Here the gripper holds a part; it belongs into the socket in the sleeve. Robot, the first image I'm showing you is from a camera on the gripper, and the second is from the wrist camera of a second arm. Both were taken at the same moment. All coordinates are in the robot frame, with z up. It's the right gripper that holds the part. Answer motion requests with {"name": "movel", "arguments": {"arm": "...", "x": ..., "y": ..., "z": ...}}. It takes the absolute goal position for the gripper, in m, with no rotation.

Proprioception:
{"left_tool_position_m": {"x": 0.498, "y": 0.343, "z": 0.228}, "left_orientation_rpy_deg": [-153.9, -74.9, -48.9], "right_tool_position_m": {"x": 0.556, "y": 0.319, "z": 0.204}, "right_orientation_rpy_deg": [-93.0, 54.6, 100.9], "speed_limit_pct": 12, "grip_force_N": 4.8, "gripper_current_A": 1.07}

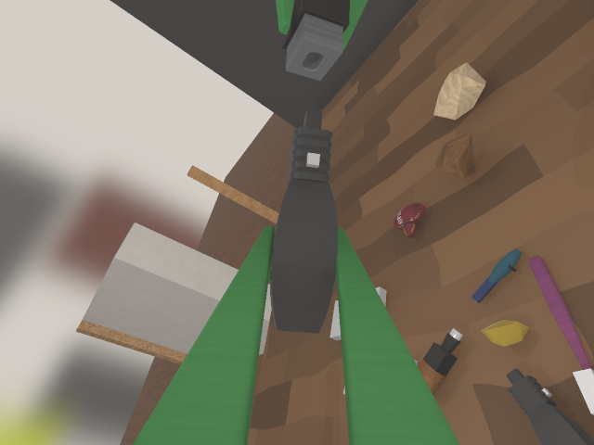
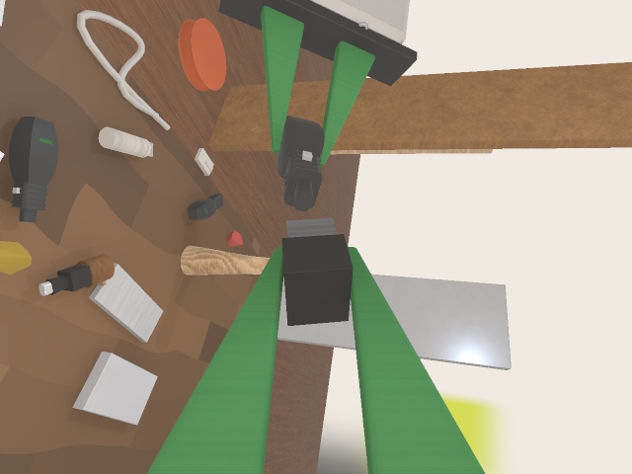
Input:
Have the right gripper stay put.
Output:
{"name": "movel", "arguments": {"arm": "right", "x": 0.556, "y": 0.319, "z": 0.204}}
